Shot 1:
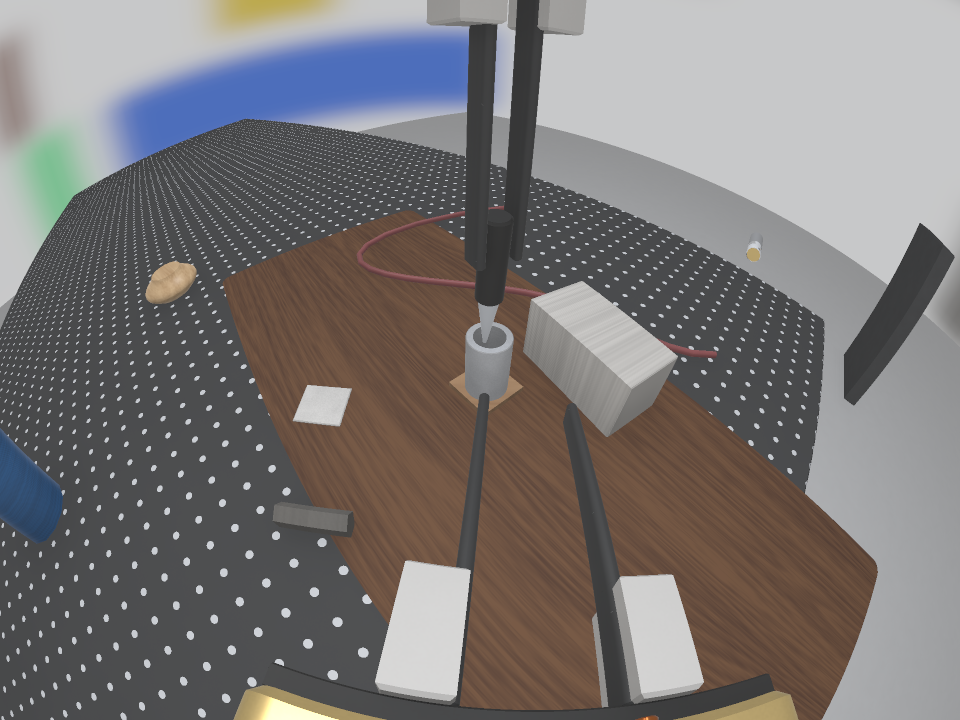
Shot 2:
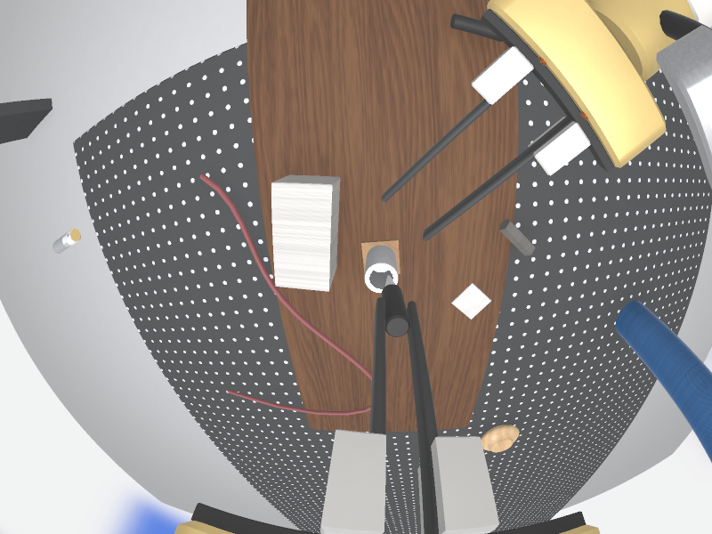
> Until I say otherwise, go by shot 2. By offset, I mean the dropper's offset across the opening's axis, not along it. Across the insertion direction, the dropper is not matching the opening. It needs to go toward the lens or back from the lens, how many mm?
Back from the lens, 2.1 mm.
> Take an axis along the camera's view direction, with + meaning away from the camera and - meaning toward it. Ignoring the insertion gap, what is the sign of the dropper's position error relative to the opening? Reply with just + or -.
-
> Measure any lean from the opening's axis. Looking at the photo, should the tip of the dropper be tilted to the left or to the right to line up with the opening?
To the right.
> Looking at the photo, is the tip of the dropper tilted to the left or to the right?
To the left.
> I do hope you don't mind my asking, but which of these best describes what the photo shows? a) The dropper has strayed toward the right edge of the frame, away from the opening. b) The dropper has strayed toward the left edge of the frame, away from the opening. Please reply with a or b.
a
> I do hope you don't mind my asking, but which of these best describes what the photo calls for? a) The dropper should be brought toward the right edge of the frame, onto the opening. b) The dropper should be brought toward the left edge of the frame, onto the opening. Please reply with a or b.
b
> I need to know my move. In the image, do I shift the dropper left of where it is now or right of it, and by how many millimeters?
Left of it, 5.2 mm
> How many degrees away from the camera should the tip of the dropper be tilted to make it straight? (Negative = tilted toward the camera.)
-5°
